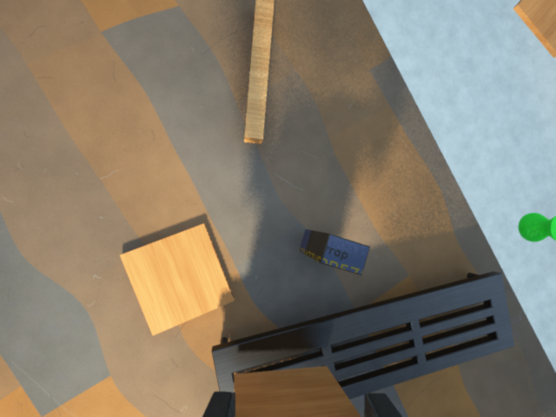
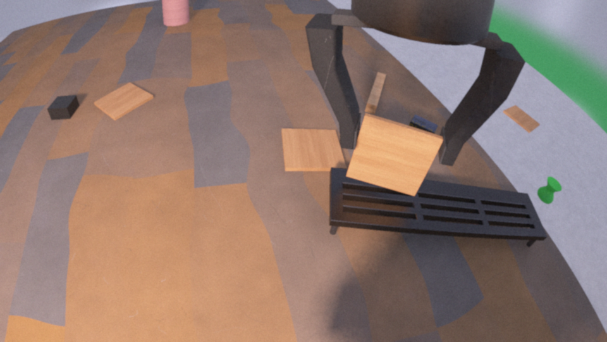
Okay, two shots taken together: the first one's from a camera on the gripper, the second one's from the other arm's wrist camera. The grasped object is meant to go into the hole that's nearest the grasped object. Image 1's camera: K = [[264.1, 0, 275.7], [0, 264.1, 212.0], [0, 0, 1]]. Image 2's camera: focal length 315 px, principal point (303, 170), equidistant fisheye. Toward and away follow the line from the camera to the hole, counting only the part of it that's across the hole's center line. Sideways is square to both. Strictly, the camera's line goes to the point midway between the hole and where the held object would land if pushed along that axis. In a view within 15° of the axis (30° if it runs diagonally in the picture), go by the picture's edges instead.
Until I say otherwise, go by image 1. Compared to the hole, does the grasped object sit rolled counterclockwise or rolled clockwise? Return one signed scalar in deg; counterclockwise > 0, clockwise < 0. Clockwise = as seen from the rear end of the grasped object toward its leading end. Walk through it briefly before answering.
Across its leading end, its midline runs from (233, 377) to (326, 369)
Matched to the hole, that would run from (234, 387) to (325, 359)
So it's rolled about 12° clockwise
=> -12

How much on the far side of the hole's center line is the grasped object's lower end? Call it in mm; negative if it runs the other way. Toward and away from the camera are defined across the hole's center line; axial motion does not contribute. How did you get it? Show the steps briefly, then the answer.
Image 1: leading end at (281, 373), hole at (279, 364)
Image 2: leading end at (380, 184), hole at (378, 189)
Let g be the gap along the axis, d the offset away from image 1's camera, and s the offset to the right in image 1
s ≈ -0.1 mm
In image 1 it looks 4.5 mm out along the axis: 0.51 g + 0.86 d = 4.5
In image 2 it looks 4.1 mm out along the axis: 0.72 g - 0.61 d + 0.32 s = 4.1
Solving: g = 6.8 mm, d = 1.2 mm
=> 1.2

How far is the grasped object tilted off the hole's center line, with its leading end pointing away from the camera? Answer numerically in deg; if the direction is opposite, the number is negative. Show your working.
If it were straight, the grasped object would be seen about 32° from end-on
It's seen about 30° from end-on
Its rear end leans 32 - 30 = 2° toward the camera, so its leading end points away from the camera
=> 2

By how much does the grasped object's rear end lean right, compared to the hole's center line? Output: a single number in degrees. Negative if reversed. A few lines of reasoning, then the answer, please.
Leading end at (281, 373)
30 mm back along its center line: (293, 408)
If it were straight, that would be at (292, 411)
The difference has a component of 1.6 px right
At about 2.19 px/mm, that's 1.6 / 2.19 = 0.7 mm
Its rear end leans asin(0.7 / 30) = 1° that way, so its leading end points left
=> 1
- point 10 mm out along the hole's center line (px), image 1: (282, 374)
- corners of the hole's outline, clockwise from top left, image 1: (232, 373), (322, 347), (323, 356), (234, 382)
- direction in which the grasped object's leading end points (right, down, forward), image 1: [-0.17, 0.05, 0.98]
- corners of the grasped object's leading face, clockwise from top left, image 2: (346, 173), (414, 192), (414, 196), (346, 176)
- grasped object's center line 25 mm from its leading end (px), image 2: (391, 159)
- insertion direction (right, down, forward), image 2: [-0.11, 0.71, 0.70]
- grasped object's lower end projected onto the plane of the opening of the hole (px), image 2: (378, 190)
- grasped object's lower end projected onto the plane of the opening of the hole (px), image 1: (279, 366)

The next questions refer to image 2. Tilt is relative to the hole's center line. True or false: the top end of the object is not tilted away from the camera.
False

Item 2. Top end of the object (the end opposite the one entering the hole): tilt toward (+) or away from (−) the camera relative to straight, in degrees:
-2°
